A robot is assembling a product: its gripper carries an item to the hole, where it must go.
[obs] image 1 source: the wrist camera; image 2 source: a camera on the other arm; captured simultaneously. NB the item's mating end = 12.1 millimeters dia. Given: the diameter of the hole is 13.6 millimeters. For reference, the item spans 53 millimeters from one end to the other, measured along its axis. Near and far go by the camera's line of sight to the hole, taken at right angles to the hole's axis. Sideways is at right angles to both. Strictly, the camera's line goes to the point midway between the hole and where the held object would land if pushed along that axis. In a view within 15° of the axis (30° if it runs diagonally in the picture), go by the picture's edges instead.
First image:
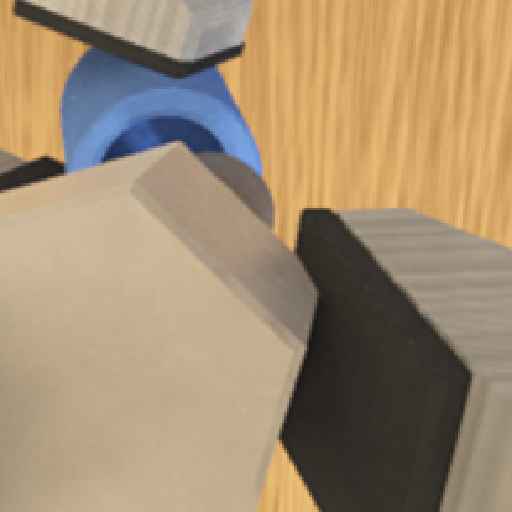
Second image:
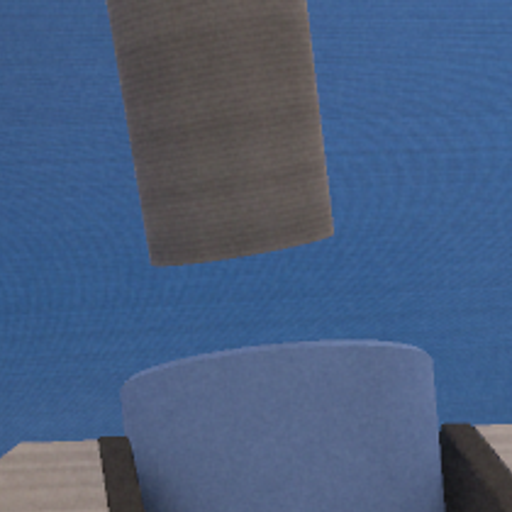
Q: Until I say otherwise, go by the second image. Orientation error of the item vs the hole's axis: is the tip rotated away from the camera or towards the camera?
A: away
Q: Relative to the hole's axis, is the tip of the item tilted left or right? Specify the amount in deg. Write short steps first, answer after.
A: Tip at (241, 248)
10 mm back along its center line: (218, 86)
If it were straight, that would be at (229, 97)
The difference has a component of 9.0 px left
At about 15.59 px/mm, that's 9.0 / 15.59 = 0.6 mm
Its back end leans asin(0.6 / 10) = 3° that way, so its tip points right
Answer: 3 deg right
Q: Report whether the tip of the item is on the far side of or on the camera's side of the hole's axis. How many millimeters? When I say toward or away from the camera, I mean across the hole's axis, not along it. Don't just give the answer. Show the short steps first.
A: The second image: tip at (241, 248), hole at (274, 372)
The first image: tip at (209, 216), hole at (165, 183)
Let g be the gap along the axis, d the offset away from the second image's camera, and s the offset to the right in the second image
s ≈ -1.4 mm
In the second image it looks 8.2 mm out along the axis: 0.99 g - 0.17 d = 8.2
In the first image it looks 3.1 mm across the axis (right is positive): 0.74 d - 0.68 s = 3.1
Solving: g = 8.8 mm, d = 2.9 mm
Answer: 2.9 mm to the far side
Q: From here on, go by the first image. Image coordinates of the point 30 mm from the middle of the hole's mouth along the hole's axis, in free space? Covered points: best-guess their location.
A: (206, 321)
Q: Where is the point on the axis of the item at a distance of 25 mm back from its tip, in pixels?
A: (164, 279)
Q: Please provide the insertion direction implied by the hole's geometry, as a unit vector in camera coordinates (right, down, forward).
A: [0.02, -0.48, 0.88]
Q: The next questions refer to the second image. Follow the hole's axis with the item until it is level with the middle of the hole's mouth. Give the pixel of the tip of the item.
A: (252, 382)
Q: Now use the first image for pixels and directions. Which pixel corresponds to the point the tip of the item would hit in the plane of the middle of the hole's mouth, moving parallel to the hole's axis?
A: (197, 182)
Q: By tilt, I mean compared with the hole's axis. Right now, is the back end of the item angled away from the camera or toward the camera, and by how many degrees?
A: Toward the camera, 16 degrees
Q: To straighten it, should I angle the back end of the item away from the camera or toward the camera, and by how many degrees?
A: Away from the camera, 16 degrees
